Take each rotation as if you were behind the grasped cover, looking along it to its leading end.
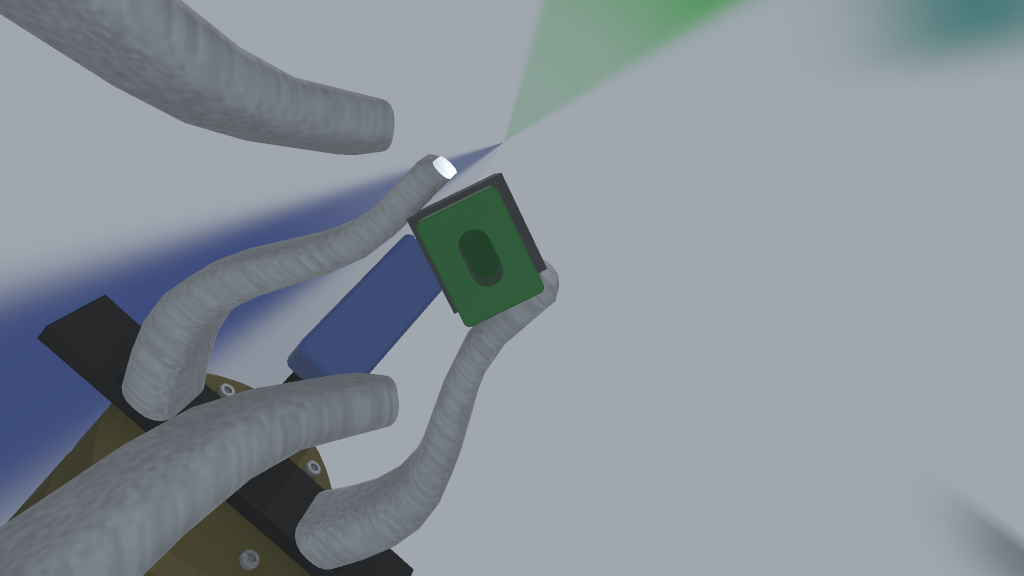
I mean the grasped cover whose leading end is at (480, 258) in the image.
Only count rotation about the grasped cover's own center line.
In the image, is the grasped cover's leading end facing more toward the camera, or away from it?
Toward
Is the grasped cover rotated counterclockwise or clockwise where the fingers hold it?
Counterclockwise
